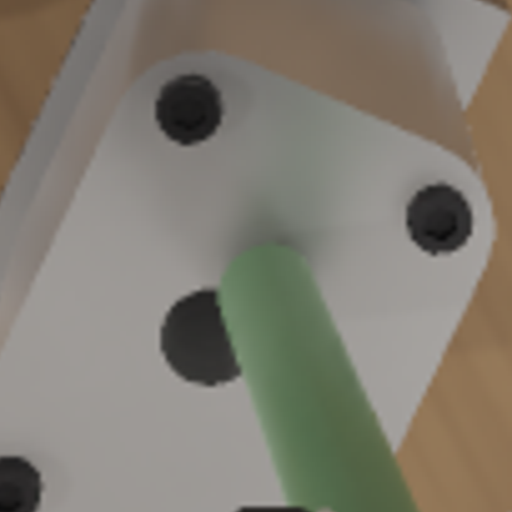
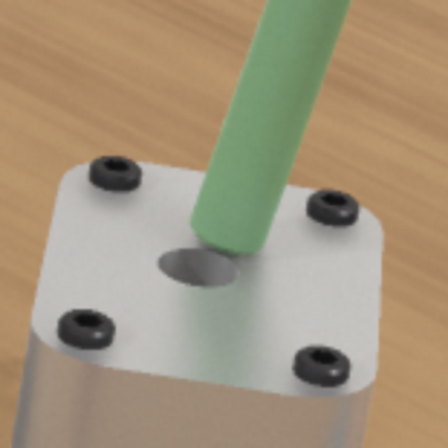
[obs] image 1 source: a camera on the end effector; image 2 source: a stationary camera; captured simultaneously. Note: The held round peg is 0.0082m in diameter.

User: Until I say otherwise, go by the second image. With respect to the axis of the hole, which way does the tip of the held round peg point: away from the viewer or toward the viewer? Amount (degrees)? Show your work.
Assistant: If it were straight, the held round peg would be seen about 65° from end-on
It's seen about 68° from end-on
Its rear end leans 68 - 65 = 3° away from the viewer, so its tip points toward the viewer
Final answer: 3 degrees toward
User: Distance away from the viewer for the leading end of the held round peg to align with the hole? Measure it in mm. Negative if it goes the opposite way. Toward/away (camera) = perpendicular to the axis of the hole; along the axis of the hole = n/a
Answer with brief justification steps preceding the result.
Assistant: The second image: tip at (224, 238), hole at (198, 267)
The first image: tip at (265, 287), hole at (210, 337)
Let g be the gap along the axis, d the offset away from the second image's camera, and s the offset to the right in the second image
s ≈ 2.2 mm
In the second image it looks 3.3 mm out along the axis: 0.9 g + 0.44 d = 3.3
In the first image it looks -4.0 mm out along the axis: 0.42 g - 0.83 d + 0.36 s = -4.0
Solving: g = 0.7 mm, d = 6.1 mm
Final answer: -6.1
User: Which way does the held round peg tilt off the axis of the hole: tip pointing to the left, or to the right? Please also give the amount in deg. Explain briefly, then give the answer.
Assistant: Tip at (224, 238)
20 mm back along its center line: (287, 63)
If it were straight, that would be at (255, 59)
The difference has a component of 31.7 px to the right
At about 9.86 px/mm, that's 31.7 / 9.86 = 3.2 mm
Its rear end leans asin(3.2 / 20) = 9° that way, so its tip points to the left
Final answer: 9 degrees left
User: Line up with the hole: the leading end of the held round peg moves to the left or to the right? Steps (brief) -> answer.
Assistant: Tip at (224, 238), hole at (198, 267)
Gap along the axis ≈ 0.7 mm
Pushed straight in, it lands at (223, 245)
Its miss has a component of 21.2 px to the right
Scale that way ≈ 9.83 px/mm
Offset = 21.2 / 9.83 = 2.2 mm
Final answer: left
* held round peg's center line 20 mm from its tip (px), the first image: (311, 406)
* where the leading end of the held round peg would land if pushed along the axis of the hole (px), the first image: (265, 284)
